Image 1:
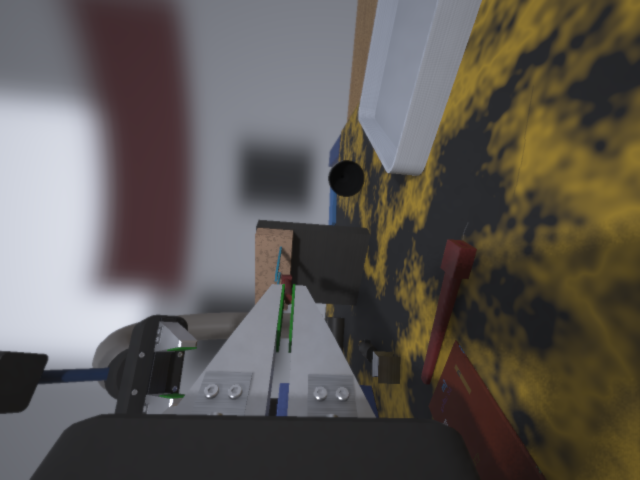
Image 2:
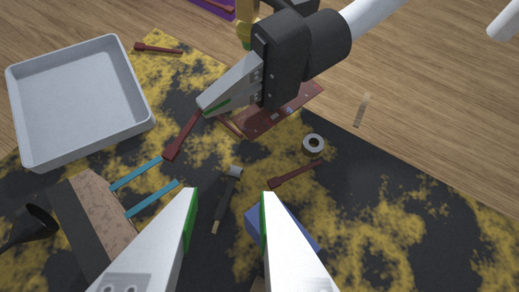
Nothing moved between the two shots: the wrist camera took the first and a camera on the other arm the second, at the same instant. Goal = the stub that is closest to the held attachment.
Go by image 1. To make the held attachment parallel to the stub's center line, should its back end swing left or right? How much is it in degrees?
1 degree left
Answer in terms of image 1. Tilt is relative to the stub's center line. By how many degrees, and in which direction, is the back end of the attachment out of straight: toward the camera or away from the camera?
28°, toward the camera
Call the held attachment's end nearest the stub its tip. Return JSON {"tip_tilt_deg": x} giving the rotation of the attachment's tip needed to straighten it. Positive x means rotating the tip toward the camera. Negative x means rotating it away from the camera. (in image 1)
{"tip_tilt_deg": 28}
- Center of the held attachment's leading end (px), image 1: [286, 281]
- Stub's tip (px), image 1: [275, 278]
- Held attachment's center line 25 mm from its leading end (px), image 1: [286, 286]
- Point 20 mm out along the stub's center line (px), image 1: [273, 293]
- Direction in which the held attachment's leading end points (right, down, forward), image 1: [-0.14, 0.02, 0.99]
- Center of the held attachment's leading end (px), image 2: [166, 159]
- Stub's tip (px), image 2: [161, 157]
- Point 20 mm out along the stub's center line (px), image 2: [180, 145]
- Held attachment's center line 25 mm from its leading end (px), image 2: [181, 138]
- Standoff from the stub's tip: 3.1 mm
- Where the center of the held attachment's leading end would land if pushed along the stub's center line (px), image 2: [163, 161]
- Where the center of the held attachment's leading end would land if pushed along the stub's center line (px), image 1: [286, 279]
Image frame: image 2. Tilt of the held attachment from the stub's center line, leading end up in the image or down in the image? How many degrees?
23 degrees down
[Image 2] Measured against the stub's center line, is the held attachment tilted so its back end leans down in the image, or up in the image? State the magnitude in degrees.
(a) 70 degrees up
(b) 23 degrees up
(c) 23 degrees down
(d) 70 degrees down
b
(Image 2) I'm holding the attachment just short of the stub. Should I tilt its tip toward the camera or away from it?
Away from the camera.
